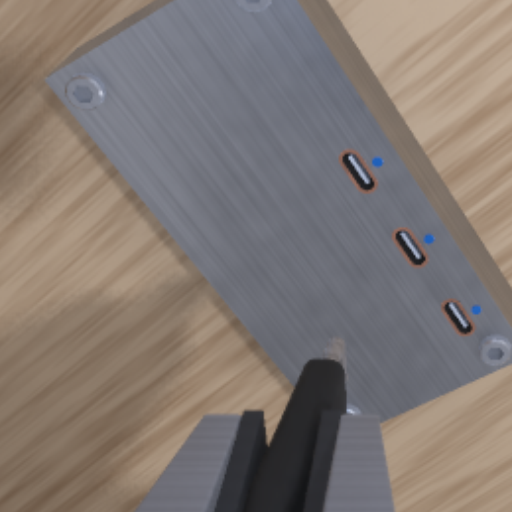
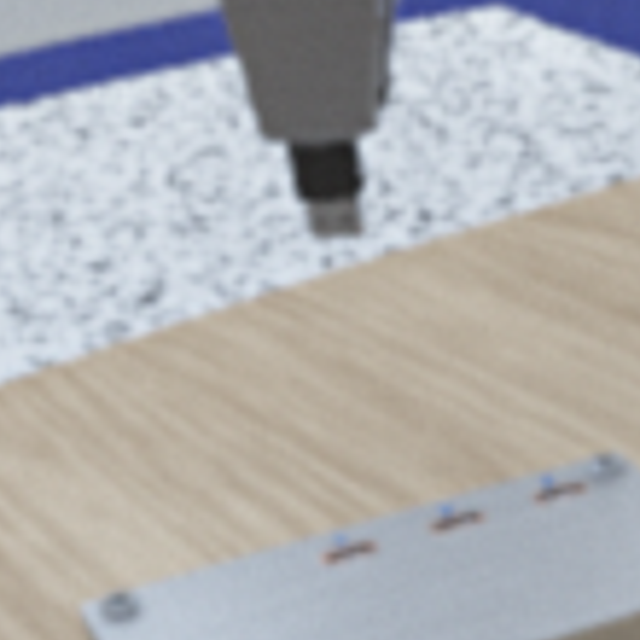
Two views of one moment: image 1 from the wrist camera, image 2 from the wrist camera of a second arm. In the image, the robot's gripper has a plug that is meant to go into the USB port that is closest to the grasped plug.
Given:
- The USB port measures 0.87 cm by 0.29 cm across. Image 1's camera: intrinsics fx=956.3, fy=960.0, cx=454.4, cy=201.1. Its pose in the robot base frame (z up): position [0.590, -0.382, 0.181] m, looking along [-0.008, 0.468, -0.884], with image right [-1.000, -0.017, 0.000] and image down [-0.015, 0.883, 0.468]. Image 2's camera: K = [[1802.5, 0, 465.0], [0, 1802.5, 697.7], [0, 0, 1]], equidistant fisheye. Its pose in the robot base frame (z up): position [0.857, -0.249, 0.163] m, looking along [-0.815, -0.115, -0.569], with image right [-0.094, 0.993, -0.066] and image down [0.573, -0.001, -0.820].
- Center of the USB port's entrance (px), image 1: (358, 171)
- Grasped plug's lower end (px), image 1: (338, 360)
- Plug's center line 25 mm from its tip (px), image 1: (290, 480)
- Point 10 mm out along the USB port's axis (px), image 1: (353, 196)
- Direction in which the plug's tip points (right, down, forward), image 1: [0.11, -0.42, 0.90]
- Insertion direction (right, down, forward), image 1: [0.00, -0.47, 0.88]
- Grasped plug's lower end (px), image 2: (338, 236)
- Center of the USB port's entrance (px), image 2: (350, 552)
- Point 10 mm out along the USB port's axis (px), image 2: (343, 499)
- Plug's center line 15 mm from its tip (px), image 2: (322, 146)
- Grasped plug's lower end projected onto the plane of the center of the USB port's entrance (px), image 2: (371, 547)
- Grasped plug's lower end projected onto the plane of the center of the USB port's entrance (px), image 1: (368, 187)
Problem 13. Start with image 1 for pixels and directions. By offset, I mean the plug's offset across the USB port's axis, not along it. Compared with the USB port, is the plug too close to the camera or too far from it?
Too far
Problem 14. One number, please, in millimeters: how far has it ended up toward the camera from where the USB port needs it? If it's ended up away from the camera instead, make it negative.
-2.9 mm
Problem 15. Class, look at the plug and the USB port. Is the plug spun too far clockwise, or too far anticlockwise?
clockwise
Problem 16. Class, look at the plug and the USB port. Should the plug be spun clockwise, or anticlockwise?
anticlockwise
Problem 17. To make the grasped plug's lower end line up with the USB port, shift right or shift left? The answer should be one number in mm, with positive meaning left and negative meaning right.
+2.4
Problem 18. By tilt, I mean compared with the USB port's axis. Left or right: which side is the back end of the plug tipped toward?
Left
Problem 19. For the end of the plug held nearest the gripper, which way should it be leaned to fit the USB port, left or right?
right
